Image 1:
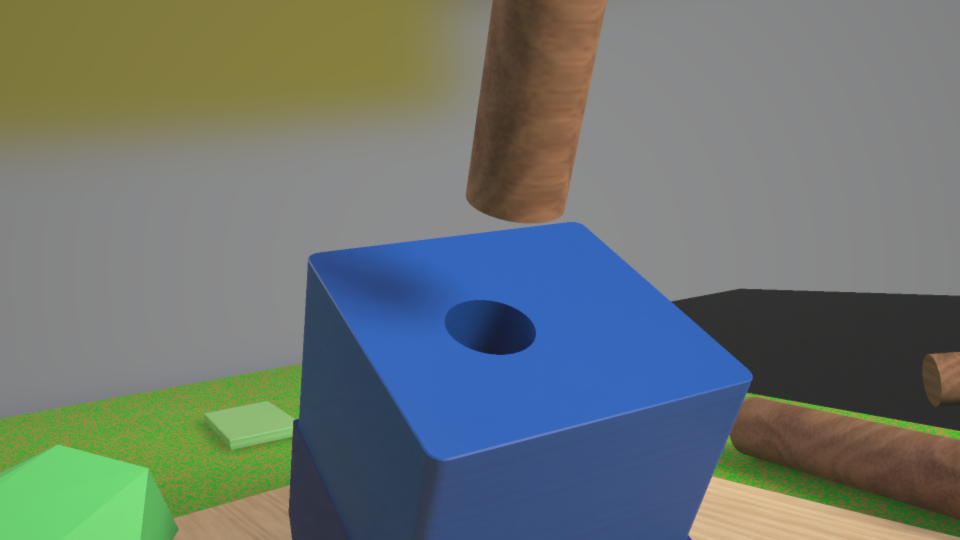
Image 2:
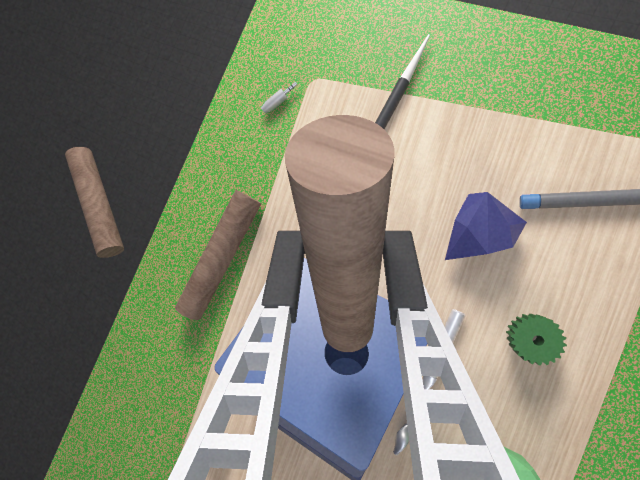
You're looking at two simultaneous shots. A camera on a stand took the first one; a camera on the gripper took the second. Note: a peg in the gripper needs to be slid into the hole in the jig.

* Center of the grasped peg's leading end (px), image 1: (515, 201)
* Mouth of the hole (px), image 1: (490, 326)
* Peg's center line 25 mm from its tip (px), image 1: (530, 108)
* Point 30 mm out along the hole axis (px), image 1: (508, 234)
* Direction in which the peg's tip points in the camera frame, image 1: [-0.13, 0.87, 0.47]
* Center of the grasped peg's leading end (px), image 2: (347, 326)
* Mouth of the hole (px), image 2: (346, 352)
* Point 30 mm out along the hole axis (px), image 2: (347, 334)
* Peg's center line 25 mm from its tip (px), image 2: (346, 307)
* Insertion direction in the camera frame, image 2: [0.06, 0.55, 0.84]
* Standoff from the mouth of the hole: 40.2 mm
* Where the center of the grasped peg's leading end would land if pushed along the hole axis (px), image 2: (346, 352)
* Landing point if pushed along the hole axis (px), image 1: (490, 326)

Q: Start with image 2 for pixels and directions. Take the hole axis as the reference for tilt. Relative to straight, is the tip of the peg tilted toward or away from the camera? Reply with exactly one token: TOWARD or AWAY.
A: AWAY

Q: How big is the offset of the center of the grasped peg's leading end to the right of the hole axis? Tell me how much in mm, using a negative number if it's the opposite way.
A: 0.2

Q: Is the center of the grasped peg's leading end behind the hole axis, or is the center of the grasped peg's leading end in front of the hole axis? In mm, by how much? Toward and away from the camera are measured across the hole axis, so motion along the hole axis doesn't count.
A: 0.1 mm behind

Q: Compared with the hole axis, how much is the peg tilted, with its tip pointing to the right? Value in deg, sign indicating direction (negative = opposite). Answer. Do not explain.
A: 2

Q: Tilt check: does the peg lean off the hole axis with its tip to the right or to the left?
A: Right
